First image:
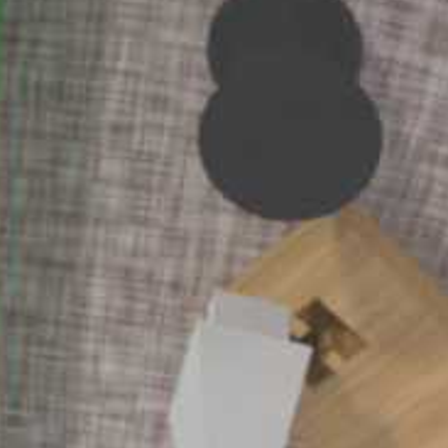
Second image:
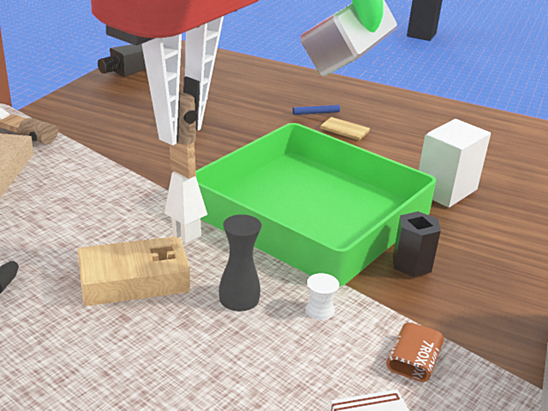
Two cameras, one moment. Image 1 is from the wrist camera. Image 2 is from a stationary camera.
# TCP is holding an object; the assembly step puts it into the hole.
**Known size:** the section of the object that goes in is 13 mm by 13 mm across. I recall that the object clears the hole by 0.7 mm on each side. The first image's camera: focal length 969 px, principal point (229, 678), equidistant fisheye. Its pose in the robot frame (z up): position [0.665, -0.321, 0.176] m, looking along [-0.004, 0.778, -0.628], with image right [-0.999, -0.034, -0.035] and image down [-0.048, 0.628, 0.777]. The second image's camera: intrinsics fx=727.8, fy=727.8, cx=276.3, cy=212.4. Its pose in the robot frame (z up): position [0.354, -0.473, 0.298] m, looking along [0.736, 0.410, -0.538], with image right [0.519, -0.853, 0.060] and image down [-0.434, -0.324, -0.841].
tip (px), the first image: (241, 325)
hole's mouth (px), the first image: (314, 346)
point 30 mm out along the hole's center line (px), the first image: (320, 441)
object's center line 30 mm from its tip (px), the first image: (234, 434)
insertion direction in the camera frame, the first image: [0.03, -0.78, 0.63]
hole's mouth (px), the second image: (162, 252)
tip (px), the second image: (187, 236)
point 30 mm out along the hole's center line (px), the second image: (161, 213)
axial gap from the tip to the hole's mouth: 9.2 mm
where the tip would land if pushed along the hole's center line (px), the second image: (187, 247)
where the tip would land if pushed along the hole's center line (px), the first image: (243, 300)

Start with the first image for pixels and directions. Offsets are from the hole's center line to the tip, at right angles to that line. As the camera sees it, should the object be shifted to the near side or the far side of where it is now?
the far side

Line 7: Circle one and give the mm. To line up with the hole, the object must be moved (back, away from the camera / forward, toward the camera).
Back, away from the camera, 10.2 mm

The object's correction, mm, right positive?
13.2 mm

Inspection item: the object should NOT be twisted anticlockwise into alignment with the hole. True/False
True

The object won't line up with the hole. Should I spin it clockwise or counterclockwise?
Spin it 28.6° clockwise.

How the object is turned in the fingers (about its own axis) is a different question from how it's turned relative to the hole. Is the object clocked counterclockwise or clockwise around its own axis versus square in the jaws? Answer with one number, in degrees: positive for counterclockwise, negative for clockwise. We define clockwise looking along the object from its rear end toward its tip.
-13.0

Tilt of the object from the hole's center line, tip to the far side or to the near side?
near side

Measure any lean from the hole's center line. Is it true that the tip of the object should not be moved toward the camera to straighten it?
Yes

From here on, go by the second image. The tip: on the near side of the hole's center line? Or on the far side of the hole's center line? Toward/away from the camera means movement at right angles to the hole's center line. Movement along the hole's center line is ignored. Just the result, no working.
far side

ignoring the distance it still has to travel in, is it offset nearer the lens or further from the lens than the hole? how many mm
further from the lens, 5.1 mm
